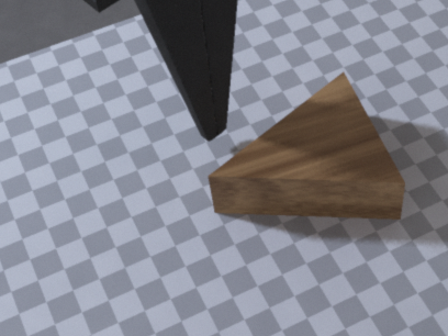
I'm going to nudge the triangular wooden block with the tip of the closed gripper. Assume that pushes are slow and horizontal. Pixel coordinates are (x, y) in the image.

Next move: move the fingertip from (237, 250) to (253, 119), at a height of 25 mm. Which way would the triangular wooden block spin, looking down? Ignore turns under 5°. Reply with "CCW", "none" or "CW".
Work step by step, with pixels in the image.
In the image, it goes mostly up.
The center of mass is at (319, 160). Projected to the push's height, it's at (319, 149).
The push's line passes left of the center of mass.
Pushing up, left of the center of mass, turns it clockwise.
Answer: CW
